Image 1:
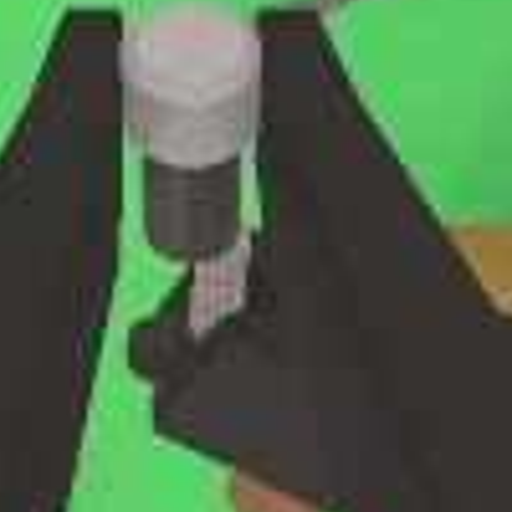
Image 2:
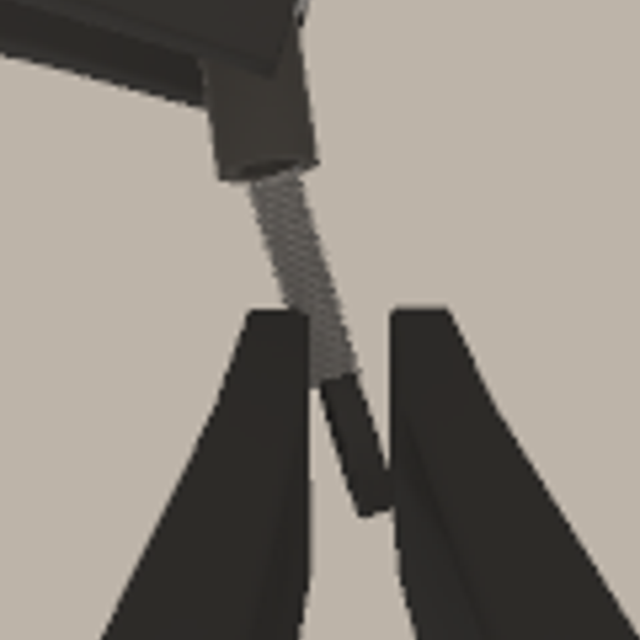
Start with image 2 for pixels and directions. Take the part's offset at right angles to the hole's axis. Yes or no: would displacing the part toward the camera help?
No
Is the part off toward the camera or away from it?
toward
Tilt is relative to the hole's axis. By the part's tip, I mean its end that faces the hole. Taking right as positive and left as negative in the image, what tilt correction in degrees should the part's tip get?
9°
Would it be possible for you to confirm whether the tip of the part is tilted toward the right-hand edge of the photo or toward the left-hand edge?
It is tilted toward the left-hand edge.
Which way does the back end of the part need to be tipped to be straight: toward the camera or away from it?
The back end needs to be tipped toward the camera.
